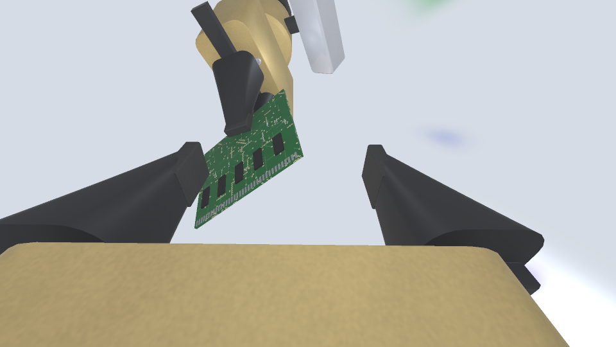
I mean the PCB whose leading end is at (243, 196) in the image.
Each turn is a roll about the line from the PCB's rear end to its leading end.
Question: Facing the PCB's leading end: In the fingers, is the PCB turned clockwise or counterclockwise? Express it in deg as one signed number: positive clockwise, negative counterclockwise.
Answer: -16
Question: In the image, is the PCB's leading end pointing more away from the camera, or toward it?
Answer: toward
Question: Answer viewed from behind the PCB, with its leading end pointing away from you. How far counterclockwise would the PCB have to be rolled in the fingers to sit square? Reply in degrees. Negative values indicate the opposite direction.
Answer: +16
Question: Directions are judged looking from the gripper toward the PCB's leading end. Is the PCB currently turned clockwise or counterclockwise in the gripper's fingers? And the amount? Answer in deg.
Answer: clockwise, 16°
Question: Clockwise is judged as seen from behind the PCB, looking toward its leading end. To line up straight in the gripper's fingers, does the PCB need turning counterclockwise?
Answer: yes
